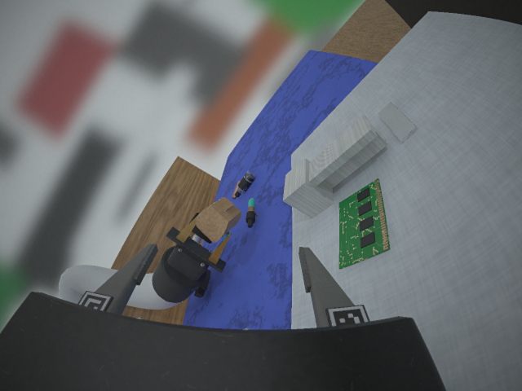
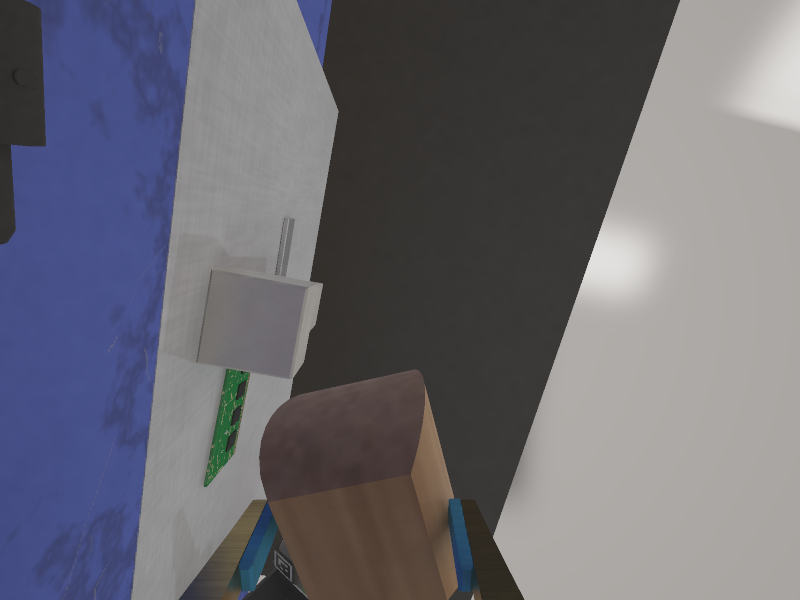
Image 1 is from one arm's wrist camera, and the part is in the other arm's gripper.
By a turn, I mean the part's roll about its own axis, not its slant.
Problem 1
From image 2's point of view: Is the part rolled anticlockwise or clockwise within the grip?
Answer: Anticlockwise

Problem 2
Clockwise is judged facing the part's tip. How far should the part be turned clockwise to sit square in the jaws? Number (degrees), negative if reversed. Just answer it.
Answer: -14

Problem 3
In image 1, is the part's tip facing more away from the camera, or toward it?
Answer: Toward

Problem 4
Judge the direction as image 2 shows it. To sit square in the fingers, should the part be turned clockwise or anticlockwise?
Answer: Clockwise
